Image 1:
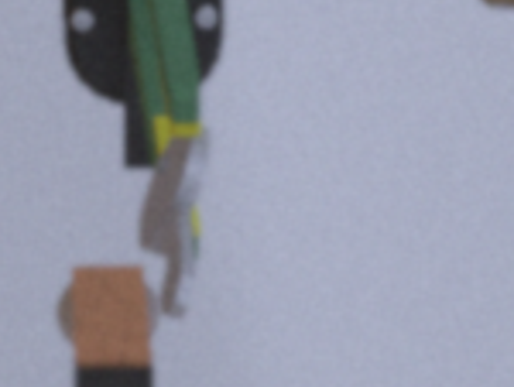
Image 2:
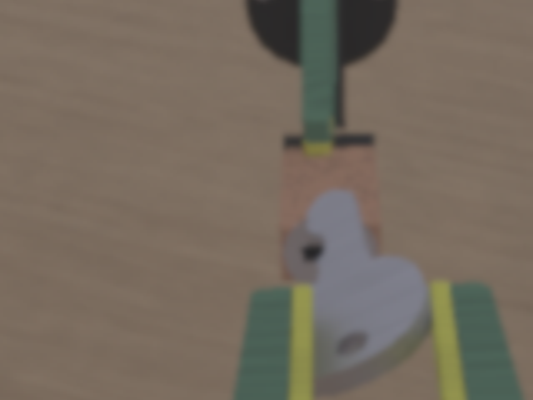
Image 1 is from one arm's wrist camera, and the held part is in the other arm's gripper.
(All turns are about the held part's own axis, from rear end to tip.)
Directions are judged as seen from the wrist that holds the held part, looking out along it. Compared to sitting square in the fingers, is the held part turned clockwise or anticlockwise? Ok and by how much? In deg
anticlockwise, 23°

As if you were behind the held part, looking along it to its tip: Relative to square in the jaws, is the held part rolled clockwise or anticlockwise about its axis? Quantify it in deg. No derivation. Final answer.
anticlockwise, 23°

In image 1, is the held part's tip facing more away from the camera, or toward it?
toward
